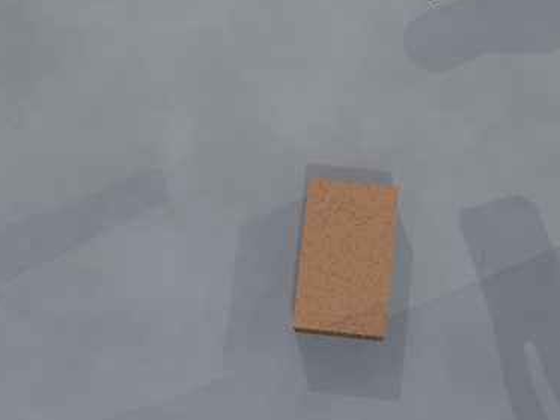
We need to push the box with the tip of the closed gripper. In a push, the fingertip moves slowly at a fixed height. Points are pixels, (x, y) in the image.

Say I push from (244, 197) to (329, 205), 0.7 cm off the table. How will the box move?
It slides, and turns clockwise by about 20° (seen from above).
